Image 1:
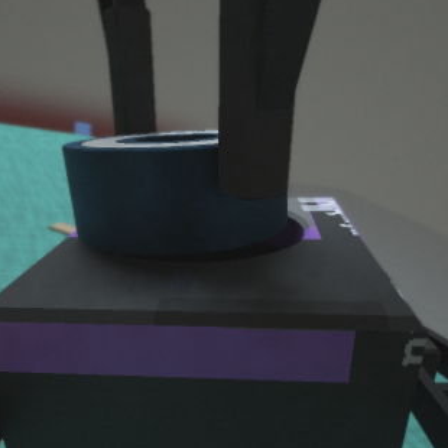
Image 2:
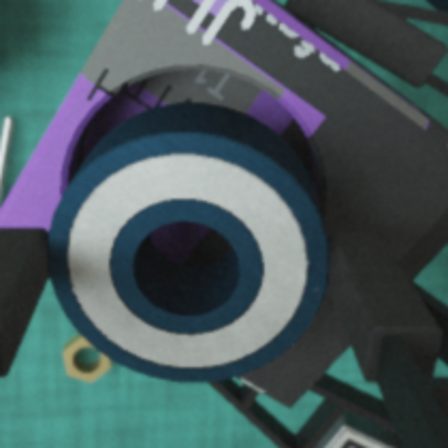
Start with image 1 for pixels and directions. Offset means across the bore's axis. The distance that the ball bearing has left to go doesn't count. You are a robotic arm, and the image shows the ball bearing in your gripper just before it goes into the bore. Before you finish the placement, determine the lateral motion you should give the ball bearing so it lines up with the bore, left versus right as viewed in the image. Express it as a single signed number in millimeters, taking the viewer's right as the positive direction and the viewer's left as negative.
+3.6 mm
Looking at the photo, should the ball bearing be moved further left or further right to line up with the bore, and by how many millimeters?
Further right, 3.6 mm
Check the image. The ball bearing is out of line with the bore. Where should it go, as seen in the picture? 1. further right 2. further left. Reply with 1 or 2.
1
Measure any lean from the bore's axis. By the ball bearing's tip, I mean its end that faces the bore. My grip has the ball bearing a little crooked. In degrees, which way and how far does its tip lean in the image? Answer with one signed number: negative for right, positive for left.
-2°
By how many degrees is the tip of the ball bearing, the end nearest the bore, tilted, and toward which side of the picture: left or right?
2° to the right
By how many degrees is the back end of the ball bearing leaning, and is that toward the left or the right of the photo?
2°, toward the left.
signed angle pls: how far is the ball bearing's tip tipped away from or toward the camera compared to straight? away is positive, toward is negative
-2°
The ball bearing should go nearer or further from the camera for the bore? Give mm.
Further, 2.0 mm.
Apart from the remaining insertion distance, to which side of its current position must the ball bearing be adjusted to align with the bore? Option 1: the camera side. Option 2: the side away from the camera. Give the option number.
2
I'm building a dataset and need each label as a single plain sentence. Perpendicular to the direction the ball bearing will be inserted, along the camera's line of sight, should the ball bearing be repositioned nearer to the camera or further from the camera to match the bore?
It should be repositioned further from the camera.
